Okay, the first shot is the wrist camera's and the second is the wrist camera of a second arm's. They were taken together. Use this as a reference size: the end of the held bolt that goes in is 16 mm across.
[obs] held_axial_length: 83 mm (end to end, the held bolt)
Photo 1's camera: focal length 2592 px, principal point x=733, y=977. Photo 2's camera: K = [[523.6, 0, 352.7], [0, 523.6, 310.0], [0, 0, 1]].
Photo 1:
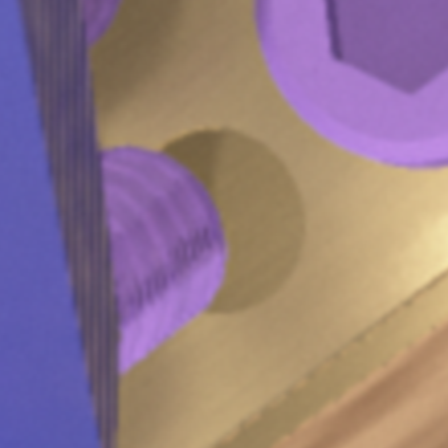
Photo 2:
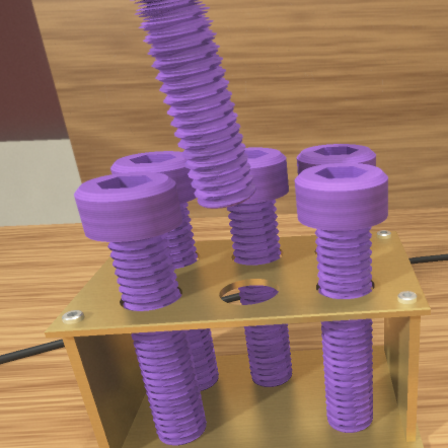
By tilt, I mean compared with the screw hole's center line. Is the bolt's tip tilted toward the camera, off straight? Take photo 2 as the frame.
No.

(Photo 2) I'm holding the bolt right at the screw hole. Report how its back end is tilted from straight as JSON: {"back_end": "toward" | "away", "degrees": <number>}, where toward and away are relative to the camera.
{"back_end": "toward", "degrees": 6}

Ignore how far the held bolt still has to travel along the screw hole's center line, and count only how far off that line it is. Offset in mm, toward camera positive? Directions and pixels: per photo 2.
1.0 mm

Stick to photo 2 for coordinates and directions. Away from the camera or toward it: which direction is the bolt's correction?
Away from the camera.

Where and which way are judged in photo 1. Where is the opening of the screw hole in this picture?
x=215, y=221

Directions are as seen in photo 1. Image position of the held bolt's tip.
x=136, y=239

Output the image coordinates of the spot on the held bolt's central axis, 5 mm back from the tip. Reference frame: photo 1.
x=121, y=248

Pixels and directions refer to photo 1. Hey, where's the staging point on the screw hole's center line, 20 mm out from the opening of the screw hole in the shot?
x=169, y=214

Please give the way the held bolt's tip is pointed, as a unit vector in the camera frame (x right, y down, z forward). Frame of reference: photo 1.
[0.04, -0.41, 0.91]

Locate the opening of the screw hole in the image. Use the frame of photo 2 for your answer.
x=249, y=291

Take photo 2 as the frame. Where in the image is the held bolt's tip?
x=227, y=196

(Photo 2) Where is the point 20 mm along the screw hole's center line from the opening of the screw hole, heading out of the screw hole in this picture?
x=240, y=225

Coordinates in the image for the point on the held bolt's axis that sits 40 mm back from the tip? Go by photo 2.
x=177, y=26

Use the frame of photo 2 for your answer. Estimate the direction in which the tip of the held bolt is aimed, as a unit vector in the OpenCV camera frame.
[0.14, 0.80, 0.58]

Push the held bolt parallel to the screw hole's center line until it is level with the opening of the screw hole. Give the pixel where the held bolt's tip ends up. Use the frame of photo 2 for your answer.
x=241, y=293

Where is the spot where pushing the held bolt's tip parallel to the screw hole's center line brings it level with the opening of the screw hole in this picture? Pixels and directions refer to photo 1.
x=206, y=247
